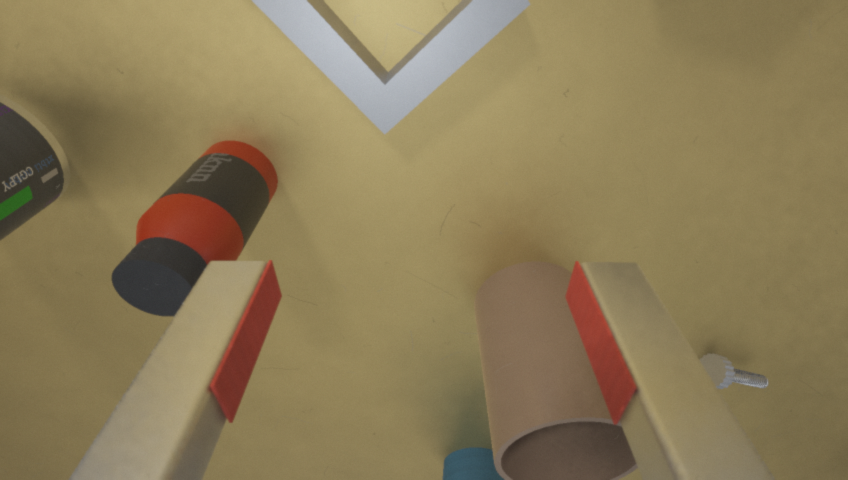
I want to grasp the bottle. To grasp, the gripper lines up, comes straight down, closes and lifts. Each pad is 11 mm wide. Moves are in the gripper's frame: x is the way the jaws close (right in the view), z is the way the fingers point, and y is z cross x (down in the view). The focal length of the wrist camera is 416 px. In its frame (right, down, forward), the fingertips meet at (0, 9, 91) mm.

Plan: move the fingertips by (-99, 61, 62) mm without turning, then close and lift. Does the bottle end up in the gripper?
No
